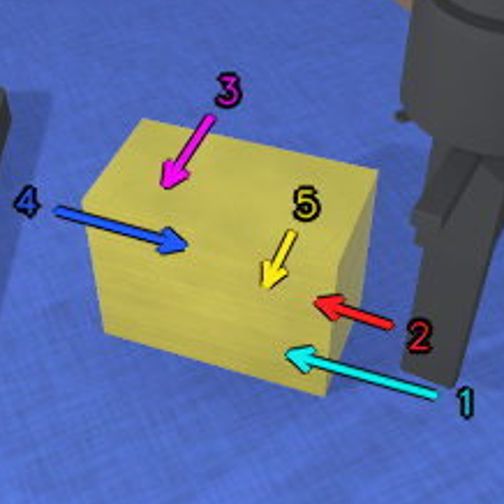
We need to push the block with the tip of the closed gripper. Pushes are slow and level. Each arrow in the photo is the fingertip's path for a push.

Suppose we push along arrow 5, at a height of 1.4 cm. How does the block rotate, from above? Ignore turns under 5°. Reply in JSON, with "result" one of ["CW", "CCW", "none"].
{"result": "CW"}
